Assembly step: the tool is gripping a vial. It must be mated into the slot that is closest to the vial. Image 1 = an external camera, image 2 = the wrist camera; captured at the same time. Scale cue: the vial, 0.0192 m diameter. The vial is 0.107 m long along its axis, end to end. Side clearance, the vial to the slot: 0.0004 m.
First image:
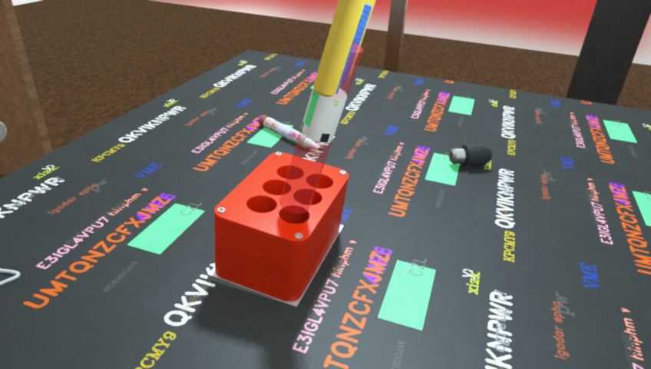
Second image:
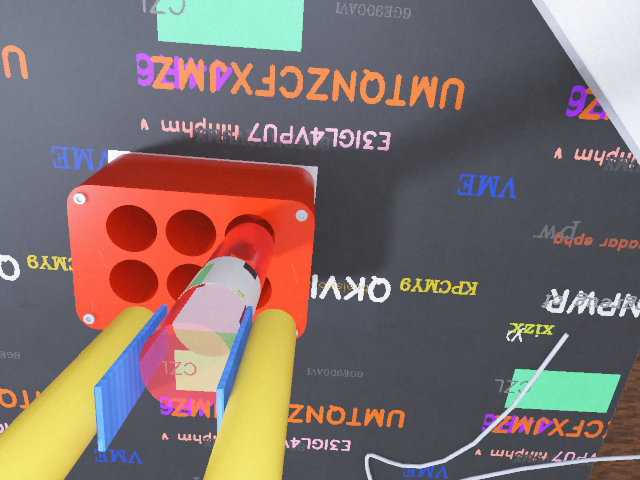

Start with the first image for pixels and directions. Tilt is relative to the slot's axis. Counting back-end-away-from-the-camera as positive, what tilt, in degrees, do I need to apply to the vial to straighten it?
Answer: 2 degrees
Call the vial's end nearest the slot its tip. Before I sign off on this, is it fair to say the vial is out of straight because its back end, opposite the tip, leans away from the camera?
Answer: No
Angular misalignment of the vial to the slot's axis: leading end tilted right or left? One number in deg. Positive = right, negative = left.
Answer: -9
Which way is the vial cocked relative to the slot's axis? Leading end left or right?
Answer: left
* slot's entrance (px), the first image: (294, 214)
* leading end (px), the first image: (294, 204)
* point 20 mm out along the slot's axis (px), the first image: (297, 188)
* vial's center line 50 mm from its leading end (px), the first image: (315, 138)
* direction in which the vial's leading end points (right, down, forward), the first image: [-0.28, 0.79, 0.54]
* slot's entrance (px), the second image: (249, 237)
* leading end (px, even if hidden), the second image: (249, 246)
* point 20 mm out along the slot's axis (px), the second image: (244, 258)
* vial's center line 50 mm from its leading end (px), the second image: (229, 284)
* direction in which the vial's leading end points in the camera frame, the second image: [0.00, -0.22, 0.98]
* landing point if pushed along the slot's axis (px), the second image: (251, 239)
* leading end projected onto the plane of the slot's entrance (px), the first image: (293, 214)
